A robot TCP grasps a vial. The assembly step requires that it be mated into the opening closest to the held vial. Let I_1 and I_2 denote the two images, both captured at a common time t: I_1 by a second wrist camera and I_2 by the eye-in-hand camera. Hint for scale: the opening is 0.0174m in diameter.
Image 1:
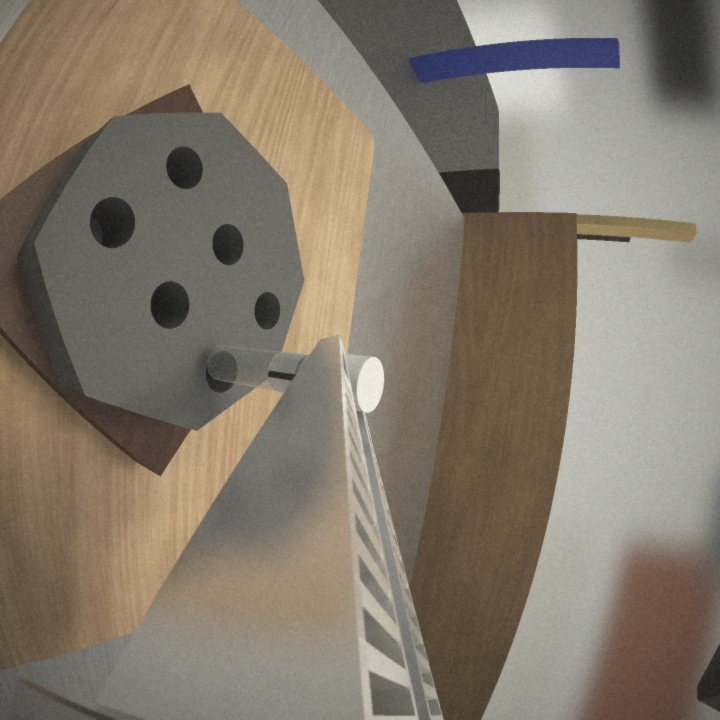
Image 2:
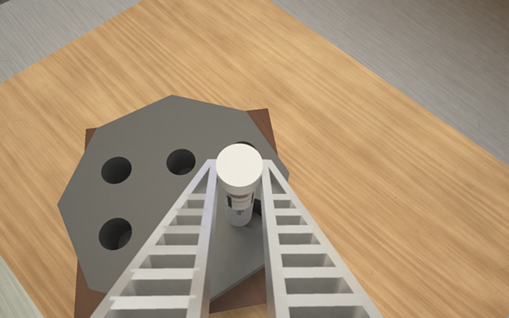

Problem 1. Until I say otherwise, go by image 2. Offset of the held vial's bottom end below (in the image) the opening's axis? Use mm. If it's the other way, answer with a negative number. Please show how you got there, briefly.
Tip at (239, 214), opening at (252, 213)
Gap along the axis ≈ 5.4 mm
Pushed straight in, it lands at (239, 216)
Its miss has a component of 4.1 px toward the bottom of the picture
Scale that way ≈ 1.76 px/mm
Offset = 4.1 / 1.76 = 2.3 mm
=> +2.3

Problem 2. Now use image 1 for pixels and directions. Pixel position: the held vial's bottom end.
(218, 362)

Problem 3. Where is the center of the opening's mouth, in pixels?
(222, 372)

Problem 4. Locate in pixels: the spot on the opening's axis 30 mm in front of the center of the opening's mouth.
(274, 381)

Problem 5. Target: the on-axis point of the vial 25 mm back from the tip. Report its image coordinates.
(263, 369)

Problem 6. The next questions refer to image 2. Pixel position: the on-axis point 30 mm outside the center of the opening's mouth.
(255, 196)

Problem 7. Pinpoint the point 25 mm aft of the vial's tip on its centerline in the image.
(239, 200)

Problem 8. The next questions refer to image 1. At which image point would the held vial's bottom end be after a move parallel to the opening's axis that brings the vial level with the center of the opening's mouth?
(210, 361)

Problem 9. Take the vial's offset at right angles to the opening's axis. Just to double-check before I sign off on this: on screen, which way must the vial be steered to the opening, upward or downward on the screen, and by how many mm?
Downward, 3.5 mm

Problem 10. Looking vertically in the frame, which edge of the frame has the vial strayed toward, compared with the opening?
The top edge
